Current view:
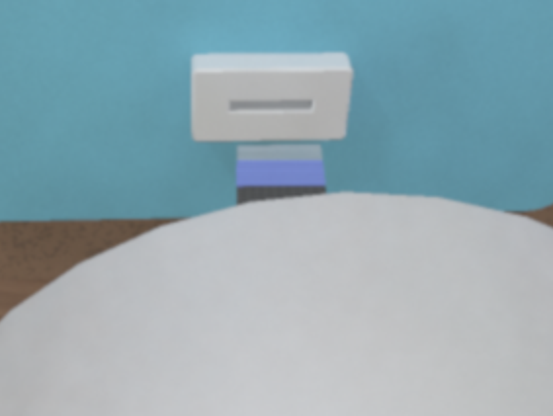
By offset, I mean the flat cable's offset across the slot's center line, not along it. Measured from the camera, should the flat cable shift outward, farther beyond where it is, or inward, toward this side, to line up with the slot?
Inward
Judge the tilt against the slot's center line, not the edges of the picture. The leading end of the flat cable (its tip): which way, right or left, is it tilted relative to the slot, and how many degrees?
Right, 4°
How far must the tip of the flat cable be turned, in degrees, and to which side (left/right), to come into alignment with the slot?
4 degrees, left
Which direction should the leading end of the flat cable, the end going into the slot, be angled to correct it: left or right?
left
